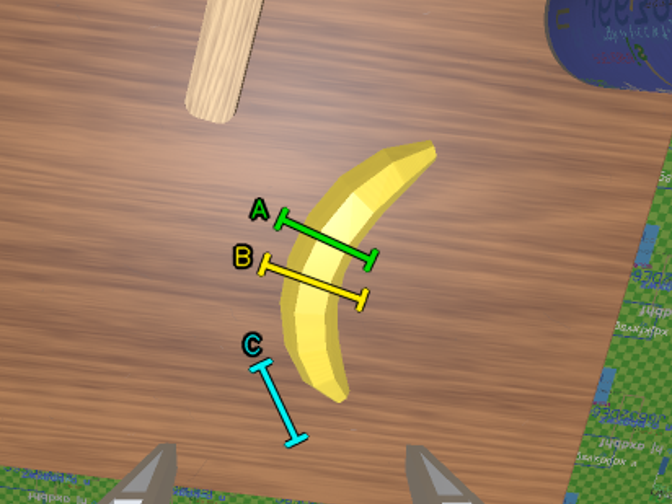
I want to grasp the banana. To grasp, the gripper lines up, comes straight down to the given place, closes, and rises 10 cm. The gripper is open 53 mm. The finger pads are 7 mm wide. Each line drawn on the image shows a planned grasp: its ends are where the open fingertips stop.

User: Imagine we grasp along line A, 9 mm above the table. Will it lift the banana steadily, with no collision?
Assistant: Yes
